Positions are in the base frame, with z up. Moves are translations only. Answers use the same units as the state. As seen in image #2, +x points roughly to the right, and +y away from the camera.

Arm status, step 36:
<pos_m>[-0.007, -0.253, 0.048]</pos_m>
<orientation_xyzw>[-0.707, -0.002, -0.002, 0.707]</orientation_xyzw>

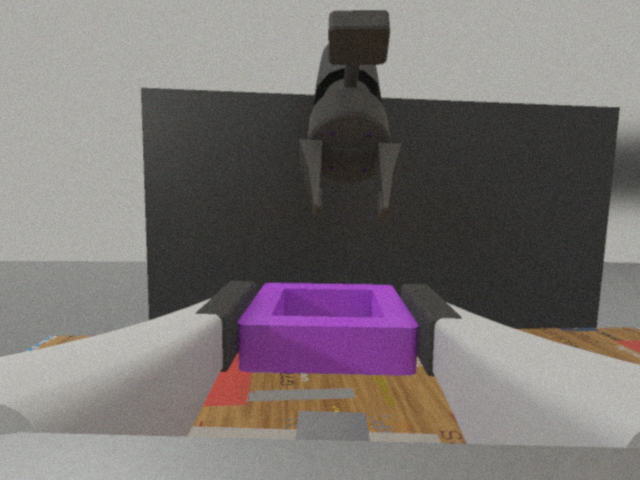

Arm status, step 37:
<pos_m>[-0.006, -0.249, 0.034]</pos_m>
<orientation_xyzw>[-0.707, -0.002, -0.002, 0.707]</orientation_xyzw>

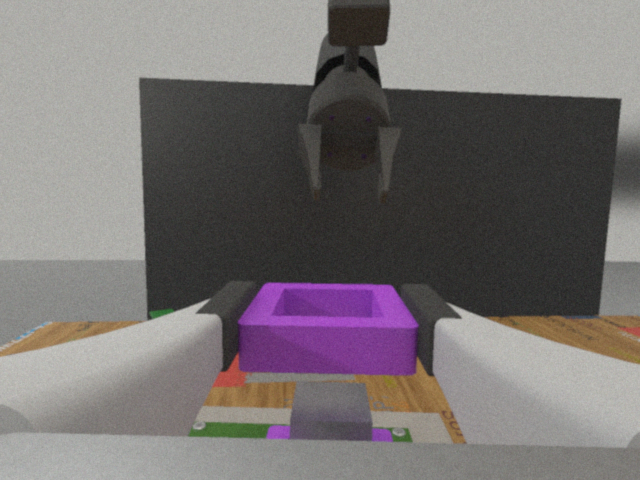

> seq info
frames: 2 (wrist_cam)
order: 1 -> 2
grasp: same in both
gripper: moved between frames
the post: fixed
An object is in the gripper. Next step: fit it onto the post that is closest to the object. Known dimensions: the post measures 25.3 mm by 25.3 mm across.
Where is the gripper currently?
[-0.006, -0.249, 0.034]

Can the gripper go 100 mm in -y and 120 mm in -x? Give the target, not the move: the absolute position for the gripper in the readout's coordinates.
[-0.126, -0.349, 0.034]

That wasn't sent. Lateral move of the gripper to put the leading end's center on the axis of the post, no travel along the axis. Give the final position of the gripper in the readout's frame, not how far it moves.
[-0.004, -0.249, 0.034]

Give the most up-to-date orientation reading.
[-0.707, -0.002, -0.002, 0.707]

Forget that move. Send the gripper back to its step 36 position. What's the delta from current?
[-0.001, -0.004, 0.014]
